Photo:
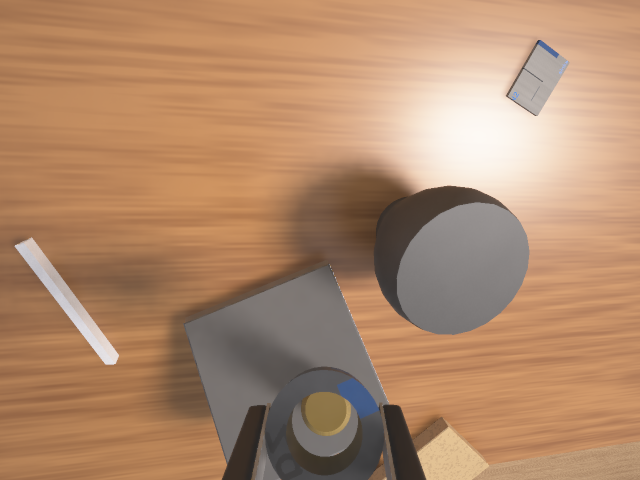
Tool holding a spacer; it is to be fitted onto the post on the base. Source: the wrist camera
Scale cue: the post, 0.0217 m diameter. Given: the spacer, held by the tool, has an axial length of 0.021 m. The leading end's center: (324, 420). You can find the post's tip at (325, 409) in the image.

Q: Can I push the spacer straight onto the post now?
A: Yes. It's lined up and straight, so push it straight on.
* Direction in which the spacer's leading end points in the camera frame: [0.02, 0.26, 0.97]
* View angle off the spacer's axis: 10°
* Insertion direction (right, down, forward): [0.03, 0.26, 0.97]
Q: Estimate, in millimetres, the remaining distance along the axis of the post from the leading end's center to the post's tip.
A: Unclear when looking along the axis: roughly 18 to 37 mm. A side view would settle it.
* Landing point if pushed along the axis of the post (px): (326, 409)
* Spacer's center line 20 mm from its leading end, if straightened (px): (323, 431)
